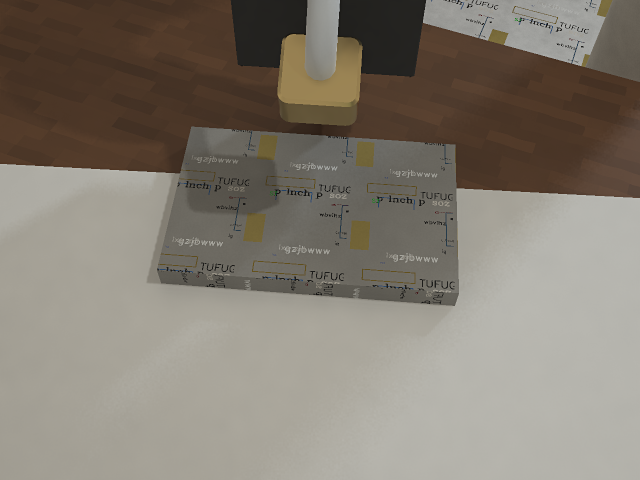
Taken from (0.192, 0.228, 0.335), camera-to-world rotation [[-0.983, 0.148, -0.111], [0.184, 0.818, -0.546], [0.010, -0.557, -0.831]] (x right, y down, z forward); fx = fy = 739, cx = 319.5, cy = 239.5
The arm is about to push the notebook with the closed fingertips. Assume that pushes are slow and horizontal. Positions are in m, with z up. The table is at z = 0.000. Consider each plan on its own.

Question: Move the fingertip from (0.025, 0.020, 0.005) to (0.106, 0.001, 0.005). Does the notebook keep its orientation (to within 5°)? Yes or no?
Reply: Yes

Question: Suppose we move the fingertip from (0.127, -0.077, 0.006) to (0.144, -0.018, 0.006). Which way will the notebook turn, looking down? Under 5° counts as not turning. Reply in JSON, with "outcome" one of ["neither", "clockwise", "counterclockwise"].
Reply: {"outcome": "neither"}

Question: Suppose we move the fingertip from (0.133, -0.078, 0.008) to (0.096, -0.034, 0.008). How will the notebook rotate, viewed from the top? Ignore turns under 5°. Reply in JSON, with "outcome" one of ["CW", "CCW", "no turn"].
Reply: {"outcome": "CW"}

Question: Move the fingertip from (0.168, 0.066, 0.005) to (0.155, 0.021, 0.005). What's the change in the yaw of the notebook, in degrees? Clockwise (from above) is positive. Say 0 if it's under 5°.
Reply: 0

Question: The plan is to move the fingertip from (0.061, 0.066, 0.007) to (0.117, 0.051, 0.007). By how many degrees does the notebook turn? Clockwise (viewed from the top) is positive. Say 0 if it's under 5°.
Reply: 12

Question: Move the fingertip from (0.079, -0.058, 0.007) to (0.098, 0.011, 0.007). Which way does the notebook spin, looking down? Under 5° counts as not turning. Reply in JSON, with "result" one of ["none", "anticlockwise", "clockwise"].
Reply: {"result": "clockwise"}

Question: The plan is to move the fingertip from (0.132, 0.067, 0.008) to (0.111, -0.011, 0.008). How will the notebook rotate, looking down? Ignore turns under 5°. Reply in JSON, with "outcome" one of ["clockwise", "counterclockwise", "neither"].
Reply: {"outcome": "counterclockwise"}

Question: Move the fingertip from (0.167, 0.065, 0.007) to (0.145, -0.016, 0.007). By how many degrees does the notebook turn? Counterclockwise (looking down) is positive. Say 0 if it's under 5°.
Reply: 0

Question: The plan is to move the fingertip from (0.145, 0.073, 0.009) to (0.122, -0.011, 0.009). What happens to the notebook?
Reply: It slides, and turns counterclockwise by about 25° (seen from above).
